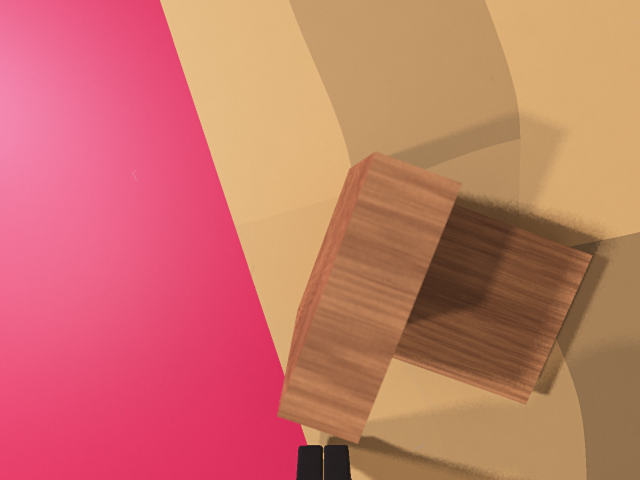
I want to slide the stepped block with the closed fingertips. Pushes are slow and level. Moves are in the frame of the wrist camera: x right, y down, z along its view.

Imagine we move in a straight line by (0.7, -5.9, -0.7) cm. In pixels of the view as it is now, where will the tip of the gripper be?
(342, 292)

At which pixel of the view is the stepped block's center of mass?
(405, 280)

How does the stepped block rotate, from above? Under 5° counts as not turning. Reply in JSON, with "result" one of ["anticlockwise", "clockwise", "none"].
{"result": "clockwise"}
